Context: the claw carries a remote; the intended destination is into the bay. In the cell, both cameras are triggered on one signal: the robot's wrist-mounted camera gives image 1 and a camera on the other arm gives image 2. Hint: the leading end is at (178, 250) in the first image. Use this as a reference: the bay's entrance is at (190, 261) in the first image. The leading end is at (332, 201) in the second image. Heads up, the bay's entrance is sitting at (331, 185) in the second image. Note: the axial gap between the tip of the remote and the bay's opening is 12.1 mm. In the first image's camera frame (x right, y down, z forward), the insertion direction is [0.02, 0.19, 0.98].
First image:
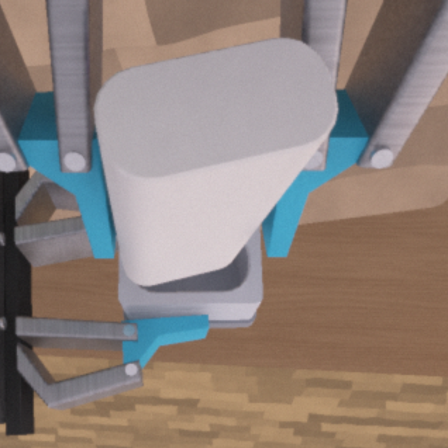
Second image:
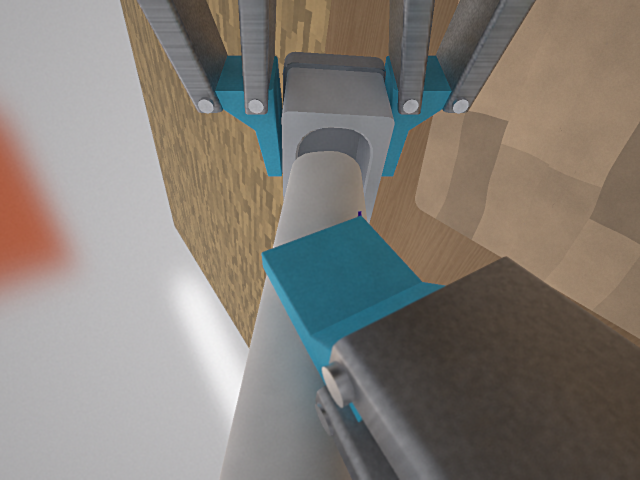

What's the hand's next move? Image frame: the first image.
Swing the remote's back end 5 deg left and 6 deg away from the camera, pivoting on its leading end. Roll it 14 deg clockwise, as seen from its back end. Shift the remote 4.0 mm right. Then slide it straight in.
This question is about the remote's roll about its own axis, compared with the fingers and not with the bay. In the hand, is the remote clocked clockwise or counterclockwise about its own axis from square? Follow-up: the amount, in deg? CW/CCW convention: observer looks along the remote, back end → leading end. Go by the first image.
Counterclockwise, 14 deg
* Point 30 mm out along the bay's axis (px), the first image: (191, 229)
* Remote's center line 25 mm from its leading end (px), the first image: (184, 228)
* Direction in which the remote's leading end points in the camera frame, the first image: [-0.06, 0.08, 0.99]
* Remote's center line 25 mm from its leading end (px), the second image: (324, 270)
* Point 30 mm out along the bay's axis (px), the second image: (333, 255)
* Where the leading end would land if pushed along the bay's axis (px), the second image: (331, 175)
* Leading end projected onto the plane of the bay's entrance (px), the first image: (179, 261)
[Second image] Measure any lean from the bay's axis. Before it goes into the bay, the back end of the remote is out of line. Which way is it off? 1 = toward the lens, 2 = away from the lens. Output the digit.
2
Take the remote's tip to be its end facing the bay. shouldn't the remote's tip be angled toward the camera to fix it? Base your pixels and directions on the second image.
no
